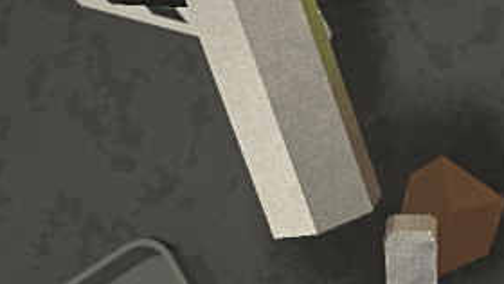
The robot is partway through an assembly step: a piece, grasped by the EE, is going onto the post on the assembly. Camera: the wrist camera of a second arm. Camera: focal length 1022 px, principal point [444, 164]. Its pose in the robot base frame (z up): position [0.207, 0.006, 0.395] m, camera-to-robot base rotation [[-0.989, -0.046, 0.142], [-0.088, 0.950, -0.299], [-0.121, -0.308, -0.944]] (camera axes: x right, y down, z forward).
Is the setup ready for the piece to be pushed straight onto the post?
No. Tilt the piece's tail end 16 degrees to the right and 13 degrees toward the viewer, pivoting on its leading end. Twist it 2 degrees anticlockwise, as seen from its tail end. Shift the piece 0.0099 m to the right and 0.0021 m away from the viewer. Then push it straight on.
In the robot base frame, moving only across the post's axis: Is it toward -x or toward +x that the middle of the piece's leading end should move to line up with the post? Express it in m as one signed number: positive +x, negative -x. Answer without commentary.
-0.0091
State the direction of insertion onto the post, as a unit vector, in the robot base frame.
[0.00, 0.74, -0.68]
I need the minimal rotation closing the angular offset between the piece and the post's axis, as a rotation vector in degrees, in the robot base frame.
[-8, -12, -13]
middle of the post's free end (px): [410, 222]
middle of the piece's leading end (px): [329, 217]
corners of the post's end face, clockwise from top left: [390, 213], [431, 212], [431, 232], [388, 233]
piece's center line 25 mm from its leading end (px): [259, 20]
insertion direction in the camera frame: [0.02, 0.91, 0.42]
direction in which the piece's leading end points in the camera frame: [0.30, 0.93, 0.22]
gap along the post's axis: 0.0025 m
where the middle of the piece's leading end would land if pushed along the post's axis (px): [331, 235]
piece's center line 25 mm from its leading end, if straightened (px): [315, 18]
